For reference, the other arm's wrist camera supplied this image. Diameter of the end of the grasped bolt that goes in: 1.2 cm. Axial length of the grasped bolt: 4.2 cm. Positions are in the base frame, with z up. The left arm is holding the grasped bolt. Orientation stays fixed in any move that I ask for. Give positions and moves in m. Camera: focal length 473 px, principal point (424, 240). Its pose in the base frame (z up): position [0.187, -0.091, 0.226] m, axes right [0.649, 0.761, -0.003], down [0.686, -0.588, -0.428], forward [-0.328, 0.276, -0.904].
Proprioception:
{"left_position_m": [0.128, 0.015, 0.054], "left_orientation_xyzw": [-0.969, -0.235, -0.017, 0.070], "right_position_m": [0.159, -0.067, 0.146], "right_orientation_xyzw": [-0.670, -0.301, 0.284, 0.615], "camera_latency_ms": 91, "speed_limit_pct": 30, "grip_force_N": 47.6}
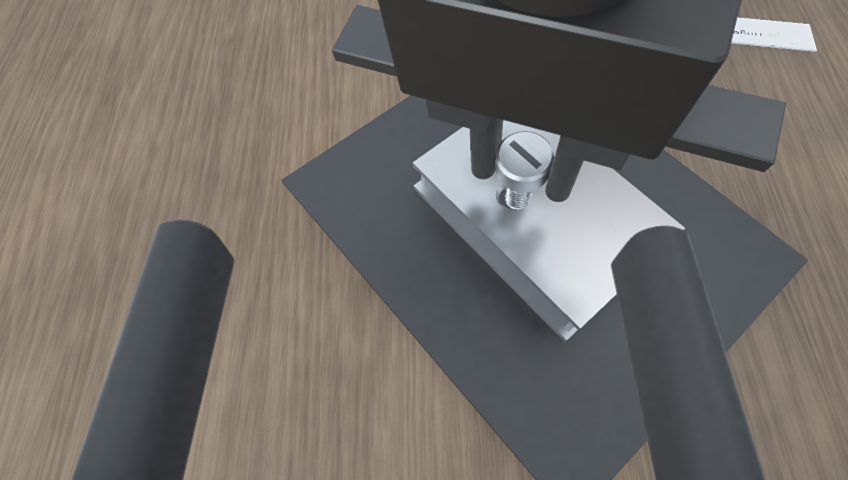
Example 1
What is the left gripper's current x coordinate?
0.128 m
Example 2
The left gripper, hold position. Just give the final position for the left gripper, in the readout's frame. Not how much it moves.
[0.128, 0.015, 0.054]
